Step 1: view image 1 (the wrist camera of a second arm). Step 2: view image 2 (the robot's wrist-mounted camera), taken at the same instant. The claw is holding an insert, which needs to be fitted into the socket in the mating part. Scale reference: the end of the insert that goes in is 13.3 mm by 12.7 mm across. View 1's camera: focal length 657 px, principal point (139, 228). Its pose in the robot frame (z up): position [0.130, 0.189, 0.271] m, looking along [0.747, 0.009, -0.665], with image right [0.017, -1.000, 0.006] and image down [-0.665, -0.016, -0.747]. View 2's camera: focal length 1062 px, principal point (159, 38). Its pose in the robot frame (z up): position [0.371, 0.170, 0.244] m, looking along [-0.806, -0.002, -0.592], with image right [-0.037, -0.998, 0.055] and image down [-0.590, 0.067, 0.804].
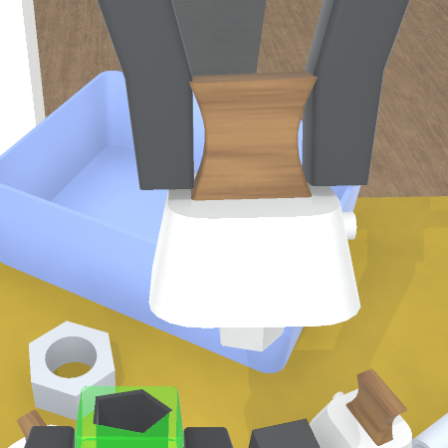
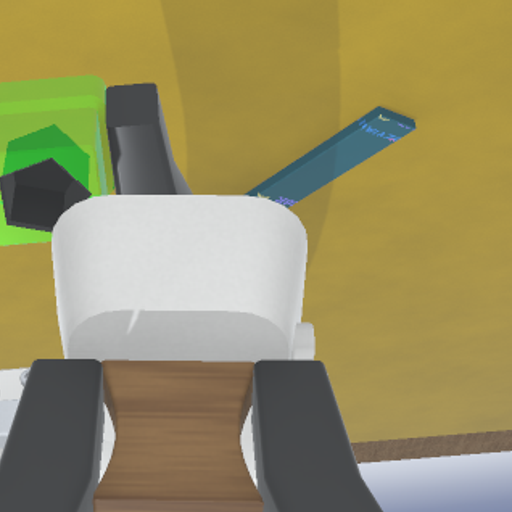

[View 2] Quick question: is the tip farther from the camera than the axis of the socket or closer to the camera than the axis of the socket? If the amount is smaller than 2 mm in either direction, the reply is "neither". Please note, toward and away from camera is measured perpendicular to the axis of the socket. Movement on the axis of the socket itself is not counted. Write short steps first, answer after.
View 2: tip at (179, 229), socket at (42, 198)
View 1: tip at (247, 335), socket at (129, 409)
Let g be the gap along the axis, d the offset away from view 2's camera, and s the offset to the right in view 2
s ≈ 23.1 mm
In view 2 it looks 2.9 mm out along the axis: 0.59 g + 0.8 d - 0.08 s = 2.9
In view 1 it looks 14.6 mm out along the axis: 0.86 g - 0.51 d - 0.06 s = 14.6
Solving: g = 15.4 mm, d = -5.4 mm
So: Closer

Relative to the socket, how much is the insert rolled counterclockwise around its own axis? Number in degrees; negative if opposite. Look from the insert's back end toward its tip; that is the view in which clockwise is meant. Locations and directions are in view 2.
-4

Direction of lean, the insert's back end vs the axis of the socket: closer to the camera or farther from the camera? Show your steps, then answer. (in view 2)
Tip at (179, 229)
30 mm back along its center line: (178, 380)
If it were straight, that would be at (190, 365)
The difference has a component of 16.1 px farther from the camera
At about 5.41 px/mm, that's 16.1 / 5.41 = 3.0 mm
Its back end leans asin(3.0 / 30) = 6° that way, so its tip points closer to the camera
So: Farther

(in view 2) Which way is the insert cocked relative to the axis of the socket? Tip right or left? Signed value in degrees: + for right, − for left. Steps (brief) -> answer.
Tip at (179, 229)
30 mm back along its center line: (178, 380)
If it were straight, that would be at (190, 365)
The difference has a component of 11.2 px left
At about 7.27 px/mm, that's 11.2 / 7.27 = 1.5 mm
Its back end leans asin(1.5 / 30) = 3° that way, so its tip points right
So: 3
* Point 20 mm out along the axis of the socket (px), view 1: (130, 318)
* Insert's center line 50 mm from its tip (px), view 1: (250, 82)
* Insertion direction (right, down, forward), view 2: [-0.03, -0.46, 0.89]
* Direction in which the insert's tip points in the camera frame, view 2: [0.02, -0.55, 0.84]
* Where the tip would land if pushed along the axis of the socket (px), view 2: (175, 174)
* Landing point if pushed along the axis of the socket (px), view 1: (243, 403)

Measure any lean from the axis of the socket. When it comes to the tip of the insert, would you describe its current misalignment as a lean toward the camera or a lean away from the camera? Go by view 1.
Away
